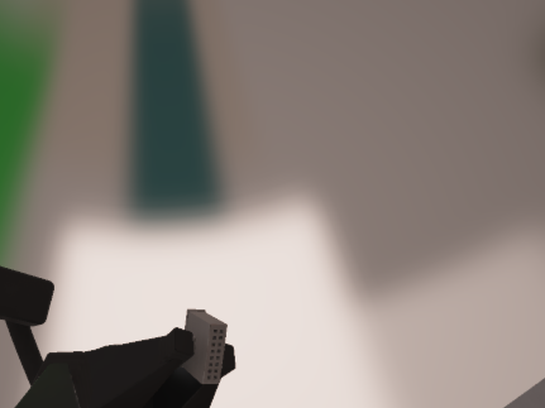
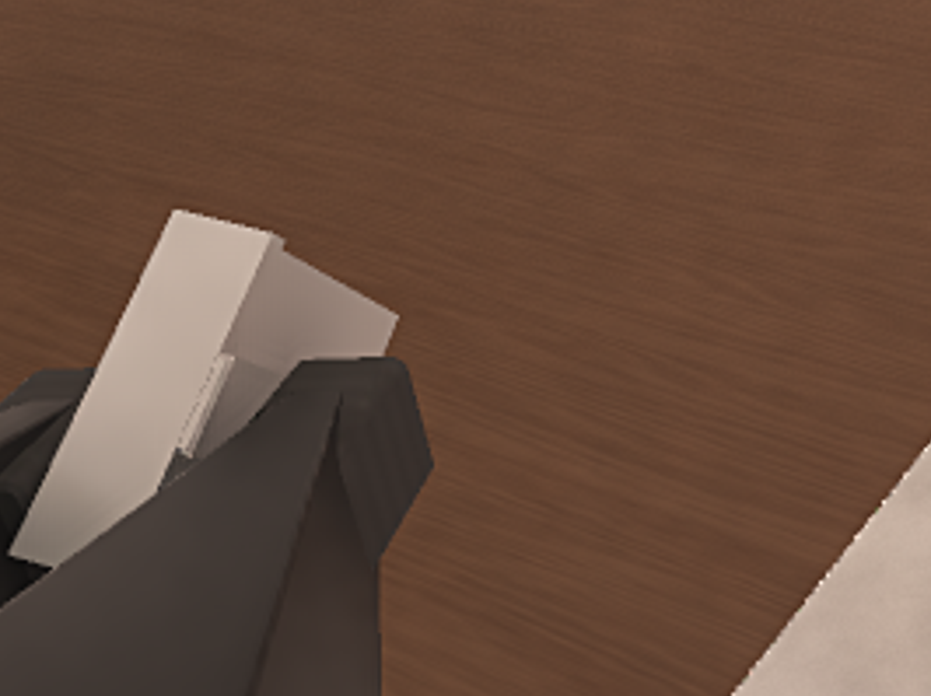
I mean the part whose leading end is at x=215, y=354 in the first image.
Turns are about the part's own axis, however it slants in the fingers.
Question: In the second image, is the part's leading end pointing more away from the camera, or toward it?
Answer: away
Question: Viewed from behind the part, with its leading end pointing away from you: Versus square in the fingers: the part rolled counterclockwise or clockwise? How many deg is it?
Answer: 16° clockwise
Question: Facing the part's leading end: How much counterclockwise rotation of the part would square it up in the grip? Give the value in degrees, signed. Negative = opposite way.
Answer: -16
